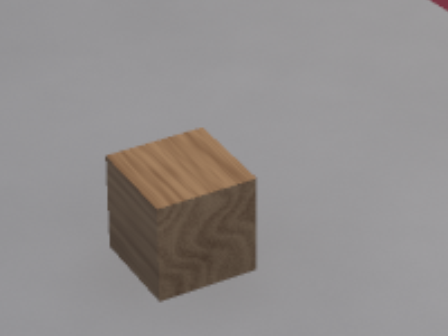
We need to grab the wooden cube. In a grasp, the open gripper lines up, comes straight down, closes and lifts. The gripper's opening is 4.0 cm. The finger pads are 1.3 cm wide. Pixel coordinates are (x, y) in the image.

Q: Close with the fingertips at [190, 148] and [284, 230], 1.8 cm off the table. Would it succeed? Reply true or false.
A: true
